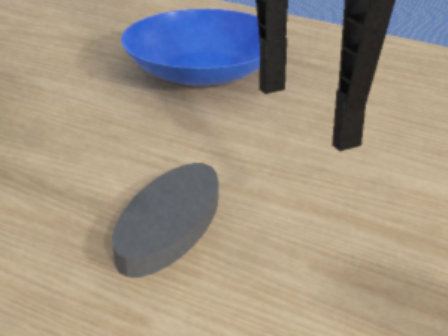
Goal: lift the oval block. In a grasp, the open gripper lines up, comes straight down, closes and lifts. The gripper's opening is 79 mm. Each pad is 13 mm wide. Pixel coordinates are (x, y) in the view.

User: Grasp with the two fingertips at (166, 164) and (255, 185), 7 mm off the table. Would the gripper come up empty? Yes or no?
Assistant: Yes
